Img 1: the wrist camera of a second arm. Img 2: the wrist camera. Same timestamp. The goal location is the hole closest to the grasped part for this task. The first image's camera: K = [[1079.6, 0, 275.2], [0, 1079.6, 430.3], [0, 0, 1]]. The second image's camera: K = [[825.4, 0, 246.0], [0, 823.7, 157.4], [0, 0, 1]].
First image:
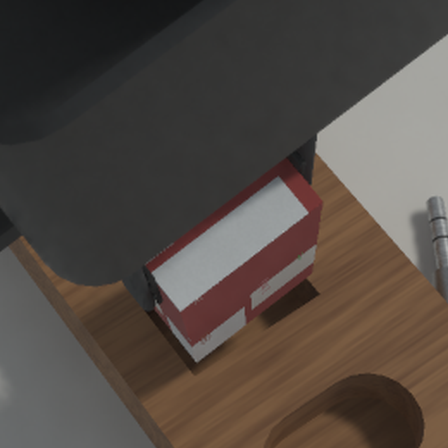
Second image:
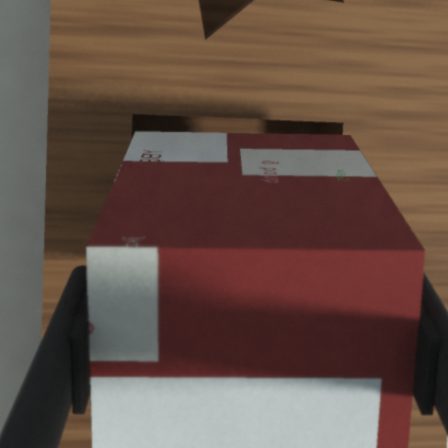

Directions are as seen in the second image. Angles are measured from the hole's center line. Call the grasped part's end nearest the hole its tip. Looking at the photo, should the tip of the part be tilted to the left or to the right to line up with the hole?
To the left.
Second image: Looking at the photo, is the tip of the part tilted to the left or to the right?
To the right.
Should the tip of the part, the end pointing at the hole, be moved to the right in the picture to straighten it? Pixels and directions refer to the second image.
No
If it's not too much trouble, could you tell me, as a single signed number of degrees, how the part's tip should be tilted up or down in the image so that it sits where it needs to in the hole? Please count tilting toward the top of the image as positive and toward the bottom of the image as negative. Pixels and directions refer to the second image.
-10°
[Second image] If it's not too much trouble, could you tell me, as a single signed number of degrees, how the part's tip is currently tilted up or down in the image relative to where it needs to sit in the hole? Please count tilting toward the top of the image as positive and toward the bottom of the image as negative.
+10°
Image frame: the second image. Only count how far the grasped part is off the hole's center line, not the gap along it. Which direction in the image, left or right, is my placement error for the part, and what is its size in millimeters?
Left, 1.0 mm
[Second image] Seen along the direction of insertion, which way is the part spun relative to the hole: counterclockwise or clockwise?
It's spun counterclockwise.
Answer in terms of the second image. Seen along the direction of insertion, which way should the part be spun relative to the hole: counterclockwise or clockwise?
It should be spun clockwise.
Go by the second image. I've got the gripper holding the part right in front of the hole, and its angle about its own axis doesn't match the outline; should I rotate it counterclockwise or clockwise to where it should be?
Rotate it 2° clockwise.
